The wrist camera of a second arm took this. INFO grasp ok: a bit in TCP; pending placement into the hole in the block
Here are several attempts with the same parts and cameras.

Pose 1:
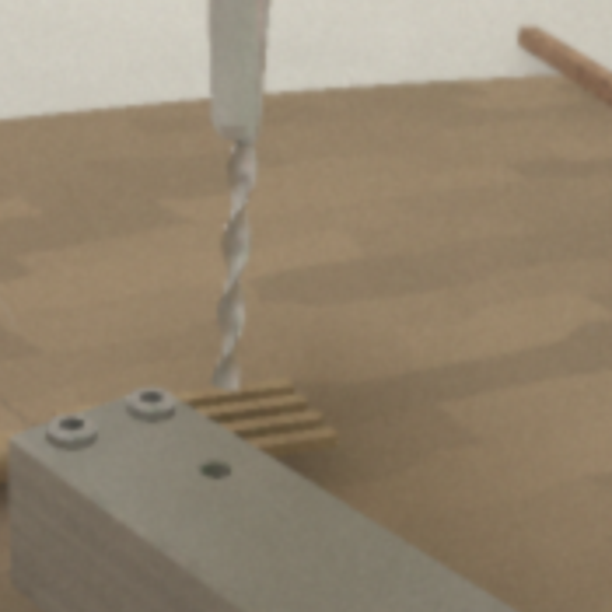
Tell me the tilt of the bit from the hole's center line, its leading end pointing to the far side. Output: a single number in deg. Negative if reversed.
-3.6
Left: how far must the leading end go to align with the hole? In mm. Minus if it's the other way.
0.5
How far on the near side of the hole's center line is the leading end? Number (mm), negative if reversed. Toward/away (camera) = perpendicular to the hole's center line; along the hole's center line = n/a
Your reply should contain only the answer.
-2.8
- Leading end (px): [225, 386]
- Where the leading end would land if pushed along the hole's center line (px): [220, 457]

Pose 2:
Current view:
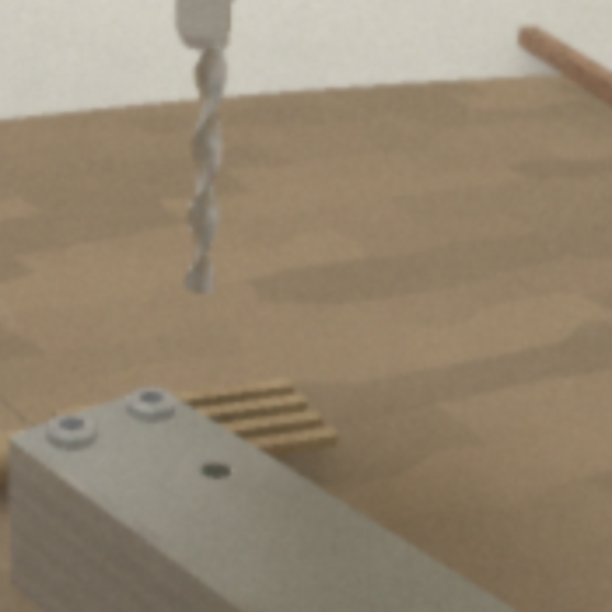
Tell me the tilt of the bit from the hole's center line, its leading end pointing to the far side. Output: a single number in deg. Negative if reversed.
10.2
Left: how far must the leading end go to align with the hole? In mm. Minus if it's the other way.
-3.1
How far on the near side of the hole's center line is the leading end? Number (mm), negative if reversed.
0.9
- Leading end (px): [199, 289]
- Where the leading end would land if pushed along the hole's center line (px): [188, 471]

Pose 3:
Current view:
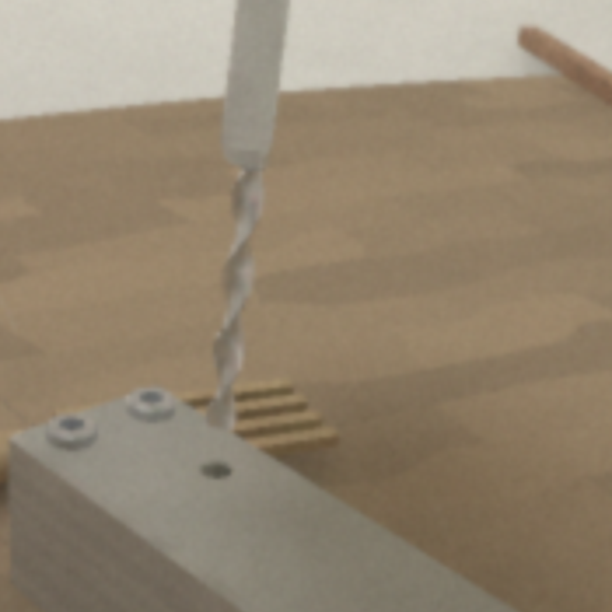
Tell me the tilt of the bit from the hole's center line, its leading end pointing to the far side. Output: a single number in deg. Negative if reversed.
-1.3
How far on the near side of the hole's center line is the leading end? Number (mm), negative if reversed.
9.2
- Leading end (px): [219, 425]
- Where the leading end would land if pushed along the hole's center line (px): [213, 511]
